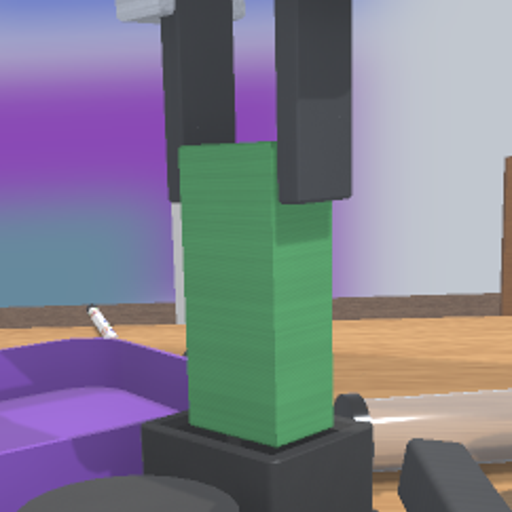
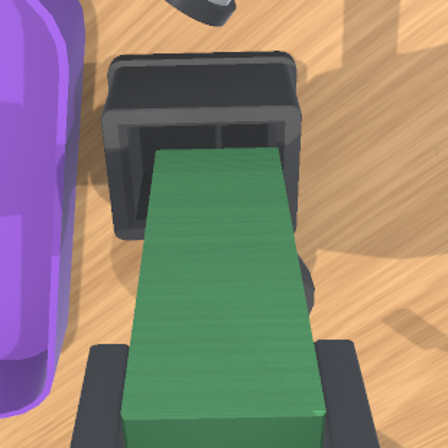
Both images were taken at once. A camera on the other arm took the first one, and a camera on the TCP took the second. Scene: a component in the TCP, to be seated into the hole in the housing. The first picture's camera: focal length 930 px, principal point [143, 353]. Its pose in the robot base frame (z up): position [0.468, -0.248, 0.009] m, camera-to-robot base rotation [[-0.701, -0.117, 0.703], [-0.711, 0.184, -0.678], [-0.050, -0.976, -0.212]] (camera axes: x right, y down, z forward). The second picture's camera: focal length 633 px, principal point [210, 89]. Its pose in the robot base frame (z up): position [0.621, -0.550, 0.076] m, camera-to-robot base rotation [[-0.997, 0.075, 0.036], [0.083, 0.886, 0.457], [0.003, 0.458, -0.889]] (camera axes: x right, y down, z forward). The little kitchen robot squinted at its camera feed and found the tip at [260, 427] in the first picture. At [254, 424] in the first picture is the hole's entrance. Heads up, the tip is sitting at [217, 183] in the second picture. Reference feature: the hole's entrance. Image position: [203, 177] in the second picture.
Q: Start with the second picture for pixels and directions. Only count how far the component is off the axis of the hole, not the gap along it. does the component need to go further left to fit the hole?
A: yes

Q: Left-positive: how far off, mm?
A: -4.0 mm

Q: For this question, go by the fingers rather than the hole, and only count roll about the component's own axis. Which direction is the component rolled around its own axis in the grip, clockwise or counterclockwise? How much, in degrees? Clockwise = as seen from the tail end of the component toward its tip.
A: 0°

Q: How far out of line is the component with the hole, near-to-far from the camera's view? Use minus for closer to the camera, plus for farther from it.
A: +1.7 mm

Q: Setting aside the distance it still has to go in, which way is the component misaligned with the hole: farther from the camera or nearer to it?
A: Farther
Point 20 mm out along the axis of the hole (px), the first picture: [252, 356]
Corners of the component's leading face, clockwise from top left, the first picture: [192, 425], [246, 409], [330, 428], [276, 447]
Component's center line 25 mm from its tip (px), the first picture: [258, 340]
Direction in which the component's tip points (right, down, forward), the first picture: [0.05, 0.98, 0.21]
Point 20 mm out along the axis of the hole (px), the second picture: [202, 224]
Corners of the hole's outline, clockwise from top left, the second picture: [125, 130], [277, 127], [274, 220], [134, 223]
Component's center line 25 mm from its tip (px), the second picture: [219, 244]
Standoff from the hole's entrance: 0.4 mm
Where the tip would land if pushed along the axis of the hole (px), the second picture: [217, 182]
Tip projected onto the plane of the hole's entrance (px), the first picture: [260, 428]

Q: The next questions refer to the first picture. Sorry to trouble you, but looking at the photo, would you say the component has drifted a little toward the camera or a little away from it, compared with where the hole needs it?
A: toward
